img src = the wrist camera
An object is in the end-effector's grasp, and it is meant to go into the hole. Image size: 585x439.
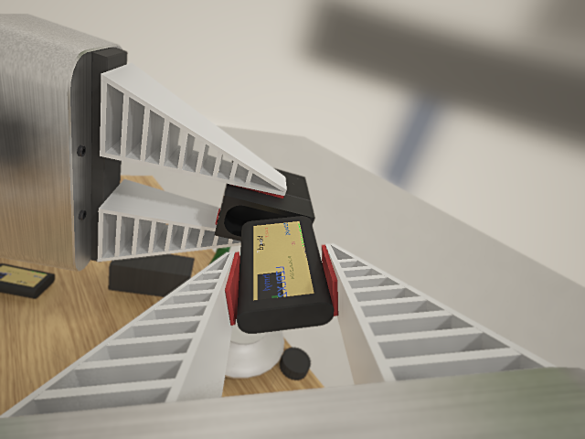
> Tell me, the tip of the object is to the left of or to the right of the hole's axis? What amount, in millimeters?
right, 6.5 mm
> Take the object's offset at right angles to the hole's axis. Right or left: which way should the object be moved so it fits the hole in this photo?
left
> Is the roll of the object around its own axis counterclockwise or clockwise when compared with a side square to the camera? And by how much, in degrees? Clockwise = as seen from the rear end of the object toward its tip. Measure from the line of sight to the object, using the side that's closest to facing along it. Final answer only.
0°
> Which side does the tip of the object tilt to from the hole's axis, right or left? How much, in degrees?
left, 2°
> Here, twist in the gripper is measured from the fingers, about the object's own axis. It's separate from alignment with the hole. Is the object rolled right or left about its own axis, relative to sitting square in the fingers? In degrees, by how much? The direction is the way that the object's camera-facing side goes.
0°
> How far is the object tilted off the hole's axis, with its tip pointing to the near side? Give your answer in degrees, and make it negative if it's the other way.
2
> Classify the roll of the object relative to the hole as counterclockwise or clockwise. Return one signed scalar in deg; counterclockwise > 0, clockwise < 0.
22
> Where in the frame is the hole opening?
(264, 226)
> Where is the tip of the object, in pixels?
(277, 228)
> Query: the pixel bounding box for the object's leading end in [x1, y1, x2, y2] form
[242, 216, 310, 240]
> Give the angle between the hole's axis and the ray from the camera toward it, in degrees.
34°
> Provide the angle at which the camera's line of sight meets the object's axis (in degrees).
37°
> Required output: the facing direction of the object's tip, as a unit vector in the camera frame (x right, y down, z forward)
[-0.10, -0.57, 0.81]
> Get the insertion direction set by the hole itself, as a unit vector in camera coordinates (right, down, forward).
[-0.07, -0.55, 0.83]
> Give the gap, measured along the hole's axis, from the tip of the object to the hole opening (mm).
1.3 mm
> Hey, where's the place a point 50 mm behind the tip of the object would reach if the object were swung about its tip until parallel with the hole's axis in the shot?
(281, 302)
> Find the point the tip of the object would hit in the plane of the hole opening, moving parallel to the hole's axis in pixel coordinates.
(277, 227)
